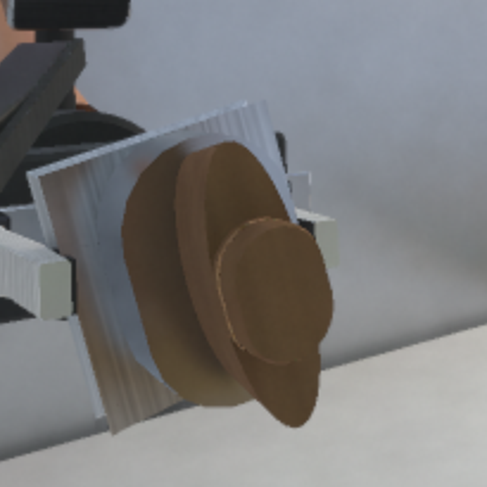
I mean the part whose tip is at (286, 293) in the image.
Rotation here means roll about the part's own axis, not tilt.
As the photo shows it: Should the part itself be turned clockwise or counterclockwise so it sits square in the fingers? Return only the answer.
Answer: Clockwise
